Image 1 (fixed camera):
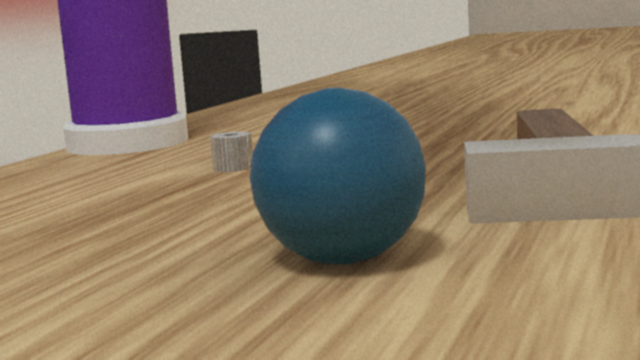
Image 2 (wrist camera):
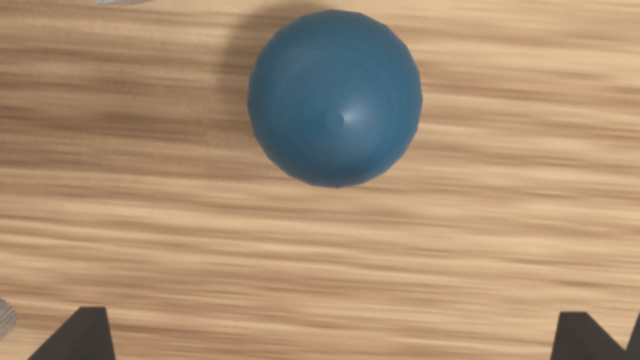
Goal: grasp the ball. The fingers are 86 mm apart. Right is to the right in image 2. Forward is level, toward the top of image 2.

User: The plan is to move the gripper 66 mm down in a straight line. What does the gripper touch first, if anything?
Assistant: Nothing
